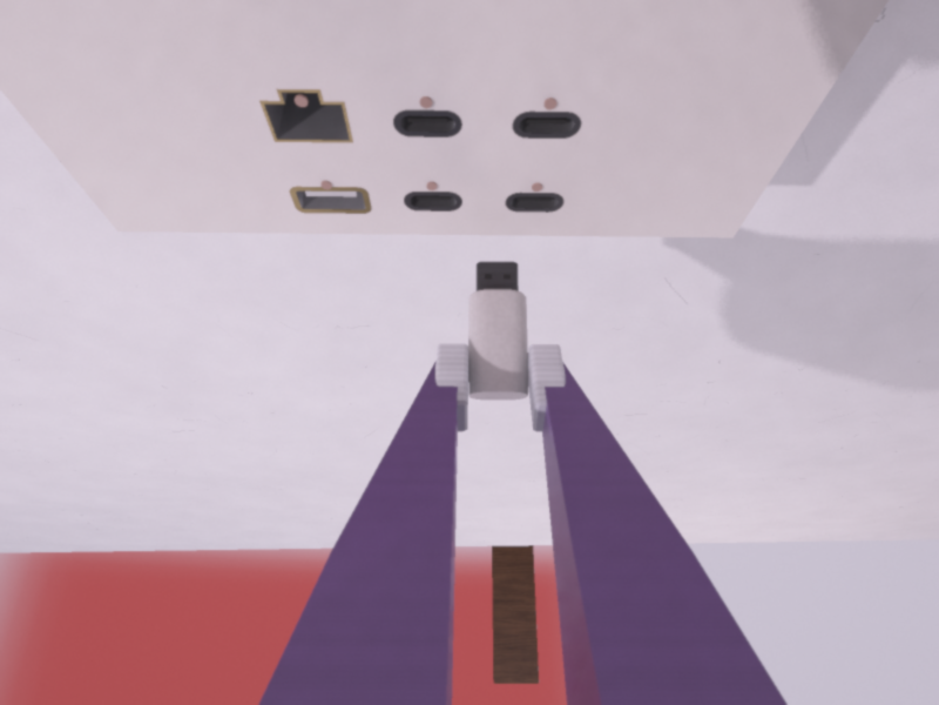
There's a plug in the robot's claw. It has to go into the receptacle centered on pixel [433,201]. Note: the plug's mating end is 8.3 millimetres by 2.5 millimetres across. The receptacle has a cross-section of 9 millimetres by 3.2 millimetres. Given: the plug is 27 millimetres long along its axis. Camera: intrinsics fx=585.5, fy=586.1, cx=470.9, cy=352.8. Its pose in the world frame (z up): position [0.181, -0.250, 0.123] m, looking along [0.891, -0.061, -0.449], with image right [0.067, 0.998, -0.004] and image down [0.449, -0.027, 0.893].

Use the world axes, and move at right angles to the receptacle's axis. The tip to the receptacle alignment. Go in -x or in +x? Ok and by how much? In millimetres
8.6 mm -x
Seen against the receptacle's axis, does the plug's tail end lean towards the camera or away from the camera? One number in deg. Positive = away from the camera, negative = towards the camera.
11
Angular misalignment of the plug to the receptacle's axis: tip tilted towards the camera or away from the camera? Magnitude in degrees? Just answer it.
11 deg towards
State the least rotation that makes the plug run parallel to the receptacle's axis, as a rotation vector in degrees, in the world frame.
[-1, -11, 0]
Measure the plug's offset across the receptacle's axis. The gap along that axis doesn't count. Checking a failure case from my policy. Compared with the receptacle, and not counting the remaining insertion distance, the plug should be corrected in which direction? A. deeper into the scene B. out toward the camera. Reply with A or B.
B
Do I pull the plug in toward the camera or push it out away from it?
Pull it in toward the camera, 7.6 mm.
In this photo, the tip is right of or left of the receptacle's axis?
Right
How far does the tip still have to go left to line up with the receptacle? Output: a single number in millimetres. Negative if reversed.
12.6
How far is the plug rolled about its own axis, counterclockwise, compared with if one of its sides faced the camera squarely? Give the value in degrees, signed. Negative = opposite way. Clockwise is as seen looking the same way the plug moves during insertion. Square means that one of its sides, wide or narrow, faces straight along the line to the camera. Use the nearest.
-3
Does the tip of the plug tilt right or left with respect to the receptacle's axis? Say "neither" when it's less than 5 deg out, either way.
neither
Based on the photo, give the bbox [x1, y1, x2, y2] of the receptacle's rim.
[409, 195, 456, 207]
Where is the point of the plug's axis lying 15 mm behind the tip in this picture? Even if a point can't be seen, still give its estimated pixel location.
[497, 336]
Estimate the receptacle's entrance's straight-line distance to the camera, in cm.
11.7 cm
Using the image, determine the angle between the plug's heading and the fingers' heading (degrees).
34
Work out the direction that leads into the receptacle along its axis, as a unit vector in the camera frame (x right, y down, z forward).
[0.00, -0.89, 0.45]
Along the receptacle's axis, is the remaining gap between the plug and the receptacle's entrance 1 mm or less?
No
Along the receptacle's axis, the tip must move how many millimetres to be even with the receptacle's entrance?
8.9 mm
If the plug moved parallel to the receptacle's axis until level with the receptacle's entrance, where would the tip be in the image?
[496, 227]
